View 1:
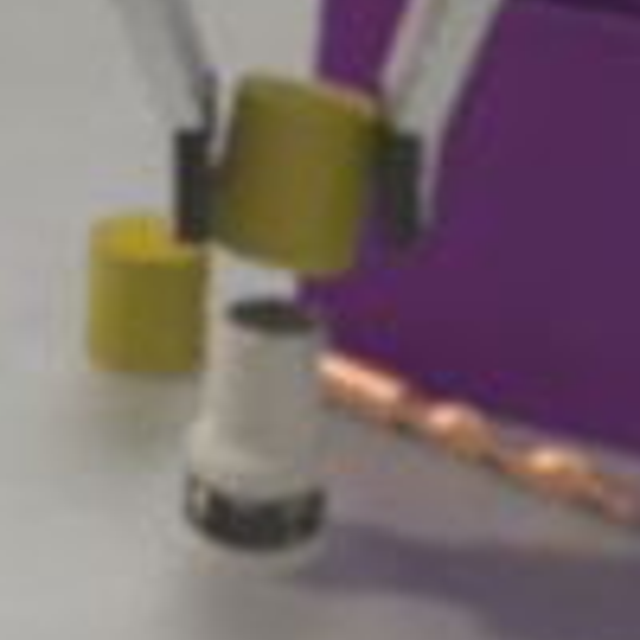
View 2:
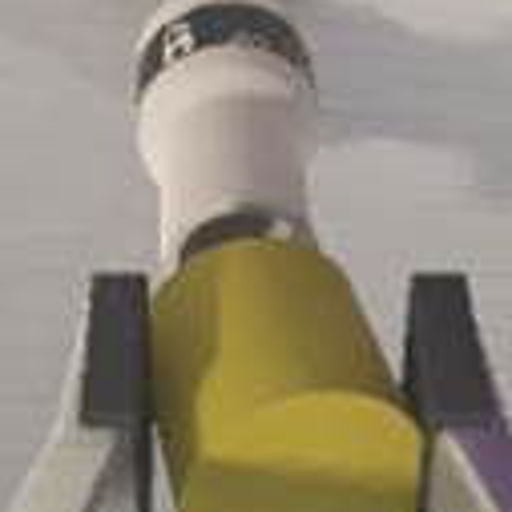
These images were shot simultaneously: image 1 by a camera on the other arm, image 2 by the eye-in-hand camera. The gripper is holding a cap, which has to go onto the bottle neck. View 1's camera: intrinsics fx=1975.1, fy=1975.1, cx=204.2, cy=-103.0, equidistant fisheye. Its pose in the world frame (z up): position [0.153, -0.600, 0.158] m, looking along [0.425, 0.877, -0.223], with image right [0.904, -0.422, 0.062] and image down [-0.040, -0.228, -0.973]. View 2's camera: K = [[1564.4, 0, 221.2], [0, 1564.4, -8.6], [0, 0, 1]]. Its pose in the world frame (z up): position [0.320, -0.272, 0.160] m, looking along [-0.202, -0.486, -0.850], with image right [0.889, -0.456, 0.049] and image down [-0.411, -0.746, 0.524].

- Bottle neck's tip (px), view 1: (270, 316)
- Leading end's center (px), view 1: (276, 246)
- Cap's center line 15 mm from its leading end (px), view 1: (300, 147)
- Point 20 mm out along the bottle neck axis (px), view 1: (281, 187)
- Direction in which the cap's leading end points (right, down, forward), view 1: [-0.22, 0.97, 0.13]
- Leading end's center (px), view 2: (248, 329)
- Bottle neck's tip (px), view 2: (241, 261)
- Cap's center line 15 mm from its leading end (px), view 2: (285, 434)
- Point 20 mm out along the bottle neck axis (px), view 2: (254, 406)
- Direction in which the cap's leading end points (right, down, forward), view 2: [-0.20, -0.43, 0.88]
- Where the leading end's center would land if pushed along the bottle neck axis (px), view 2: (241, 255)
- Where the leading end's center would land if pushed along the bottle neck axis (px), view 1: (270, 313)
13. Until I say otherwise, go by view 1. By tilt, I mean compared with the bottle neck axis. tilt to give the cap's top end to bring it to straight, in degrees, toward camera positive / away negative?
+6°
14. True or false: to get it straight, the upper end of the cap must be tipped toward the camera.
True
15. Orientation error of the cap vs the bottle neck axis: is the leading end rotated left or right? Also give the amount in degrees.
9° left
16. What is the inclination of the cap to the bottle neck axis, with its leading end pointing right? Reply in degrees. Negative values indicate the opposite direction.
-9
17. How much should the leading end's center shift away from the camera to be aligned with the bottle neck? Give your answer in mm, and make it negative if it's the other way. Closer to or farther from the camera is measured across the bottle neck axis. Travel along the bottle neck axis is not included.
-1
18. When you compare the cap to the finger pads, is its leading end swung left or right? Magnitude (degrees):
12° left
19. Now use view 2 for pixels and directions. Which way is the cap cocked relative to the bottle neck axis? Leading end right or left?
Left
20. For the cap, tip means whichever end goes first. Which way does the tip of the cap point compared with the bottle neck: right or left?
Left
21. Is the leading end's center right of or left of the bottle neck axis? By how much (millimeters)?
0 mm
